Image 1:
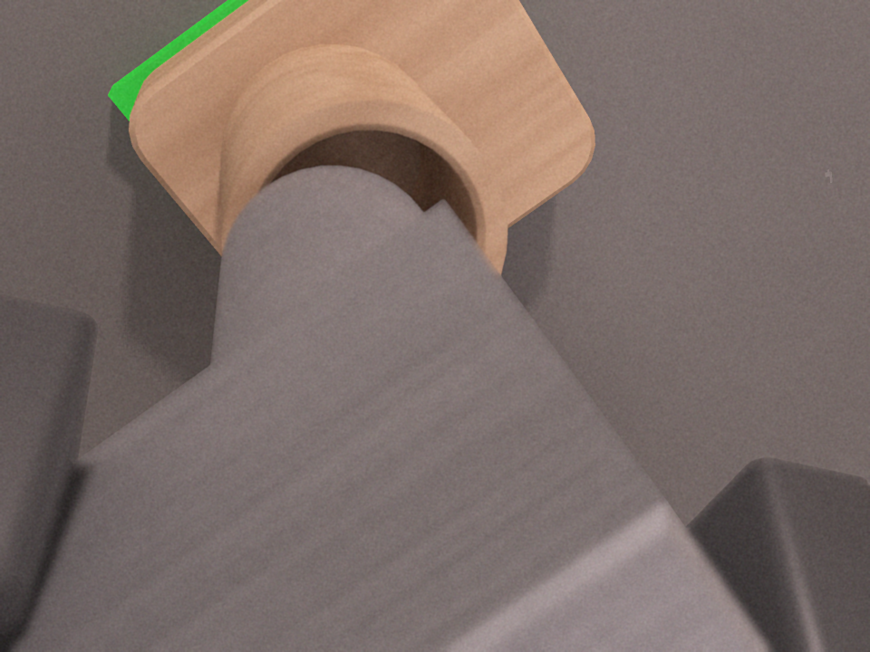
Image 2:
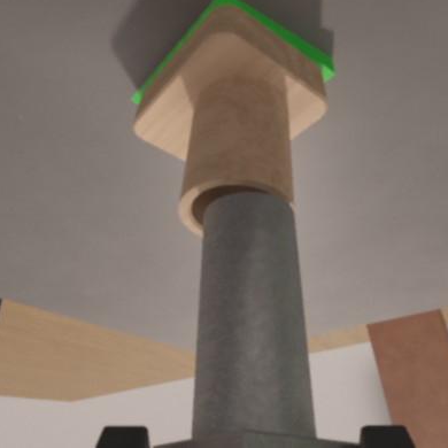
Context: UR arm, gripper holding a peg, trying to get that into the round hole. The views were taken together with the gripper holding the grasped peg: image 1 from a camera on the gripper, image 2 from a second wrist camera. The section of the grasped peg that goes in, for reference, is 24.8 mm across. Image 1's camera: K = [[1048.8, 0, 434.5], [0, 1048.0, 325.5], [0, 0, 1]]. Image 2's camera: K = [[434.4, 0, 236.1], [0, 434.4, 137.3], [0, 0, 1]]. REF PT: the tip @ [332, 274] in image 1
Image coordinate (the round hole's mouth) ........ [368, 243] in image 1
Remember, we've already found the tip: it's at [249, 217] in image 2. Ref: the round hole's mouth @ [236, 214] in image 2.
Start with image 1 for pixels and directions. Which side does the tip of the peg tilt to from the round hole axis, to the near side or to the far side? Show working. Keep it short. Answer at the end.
If it were straight, the peg would be seen about 21° from end-on
It's seen about 18° from end-on
Its rear end leans 21 - 18 = 3° to the near side, so its tip points to the far side
So: Far side
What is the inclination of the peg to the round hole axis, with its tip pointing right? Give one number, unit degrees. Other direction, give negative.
1
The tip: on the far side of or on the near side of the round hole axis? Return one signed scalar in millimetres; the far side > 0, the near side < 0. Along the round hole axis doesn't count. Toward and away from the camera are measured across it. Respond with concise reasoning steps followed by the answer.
Image 1: tip at [332, 274], round hole at [368, 243]
Image 2: tip at [249, 217], round hole at [236, 214]
Let g be the gap along the axis, d the offset away from image 1's camera, and s the offset to the right in image 1
s ≈ -5.0 mm
In image 1 it looks 1.7 mm out along the axis: 0.34 g + 0.94 d + 0.06 s = 1.7
In image 2 it looks 0.6 mm out along the axis: 0.83 g - 0.45 d + 0.32 s = 0.6
Solving: g = 3.2 mm, d = 1.0 mm
So: 1.0
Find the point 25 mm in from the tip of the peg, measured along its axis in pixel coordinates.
[351, 355]
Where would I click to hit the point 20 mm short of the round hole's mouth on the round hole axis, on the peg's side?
[394, 308]
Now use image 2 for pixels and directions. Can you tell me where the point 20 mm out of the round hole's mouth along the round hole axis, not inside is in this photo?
[233, 281]
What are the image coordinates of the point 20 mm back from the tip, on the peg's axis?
[250, 289]
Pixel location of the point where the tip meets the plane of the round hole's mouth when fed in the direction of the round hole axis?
[249, 207]
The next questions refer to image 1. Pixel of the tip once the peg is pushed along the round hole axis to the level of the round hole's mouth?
[329, 265]
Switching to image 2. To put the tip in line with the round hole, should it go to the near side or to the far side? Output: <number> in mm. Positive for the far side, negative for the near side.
3.6
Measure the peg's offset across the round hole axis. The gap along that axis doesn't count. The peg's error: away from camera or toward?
Toward the camera.
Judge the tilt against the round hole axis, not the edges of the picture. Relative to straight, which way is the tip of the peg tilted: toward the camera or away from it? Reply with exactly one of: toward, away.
toward
